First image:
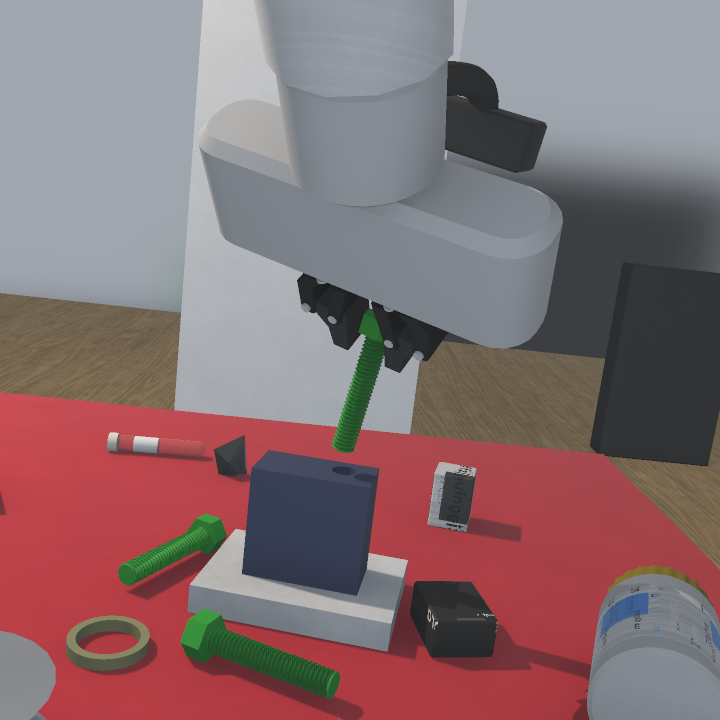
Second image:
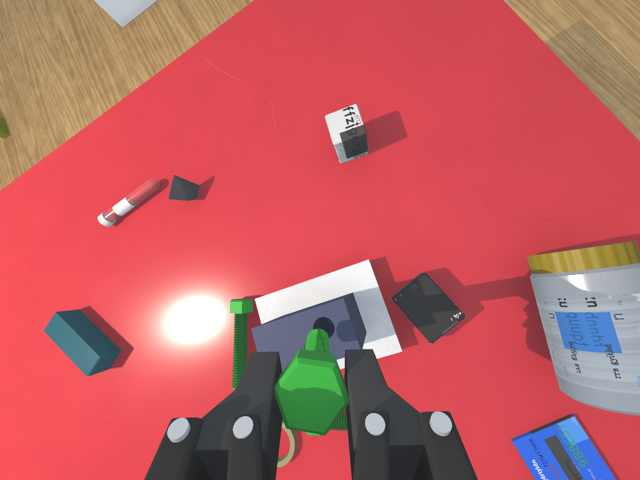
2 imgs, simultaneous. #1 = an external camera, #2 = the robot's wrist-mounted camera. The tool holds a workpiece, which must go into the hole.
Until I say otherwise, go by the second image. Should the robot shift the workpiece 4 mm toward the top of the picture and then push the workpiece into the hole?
No. Swing the workpiece's back end 11° to the left, pivoting on its tip. Then make that move, and guide it straight in.
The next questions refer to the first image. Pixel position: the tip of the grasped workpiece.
(342, 448)
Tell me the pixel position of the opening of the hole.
(344, 470)
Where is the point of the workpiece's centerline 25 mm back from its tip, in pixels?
(356, 403)
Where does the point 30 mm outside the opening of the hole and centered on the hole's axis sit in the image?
(350, 414)
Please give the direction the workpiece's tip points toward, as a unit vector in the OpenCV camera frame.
[-0.29, 0.92, 0.27]
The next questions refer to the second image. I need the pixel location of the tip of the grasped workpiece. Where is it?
(318, 339)
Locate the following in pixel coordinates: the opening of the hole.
(323, 328)
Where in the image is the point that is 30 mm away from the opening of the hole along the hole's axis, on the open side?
(310, 340)
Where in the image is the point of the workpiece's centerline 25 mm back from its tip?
(316, 352)
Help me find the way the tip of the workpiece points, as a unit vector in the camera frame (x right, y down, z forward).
[0.02, 0.15, 0.99]
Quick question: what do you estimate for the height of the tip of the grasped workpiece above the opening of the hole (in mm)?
13 mm
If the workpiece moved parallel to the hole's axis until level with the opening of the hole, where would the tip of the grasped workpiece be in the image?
(322, 334)
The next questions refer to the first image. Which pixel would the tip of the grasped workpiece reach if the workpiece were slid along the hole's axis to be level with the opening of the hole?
(339, 472)
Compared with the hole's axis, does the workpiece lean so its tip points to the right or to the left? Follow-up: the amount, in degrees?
left, 10°
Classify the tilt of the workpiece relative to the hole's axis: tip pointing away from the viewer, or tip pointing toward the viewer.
away
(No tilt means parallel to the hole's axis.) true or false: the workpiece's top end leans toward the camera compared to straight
true
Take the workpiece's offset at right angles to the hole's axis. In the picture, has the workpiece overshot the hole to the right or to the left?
It has overshot to the left.
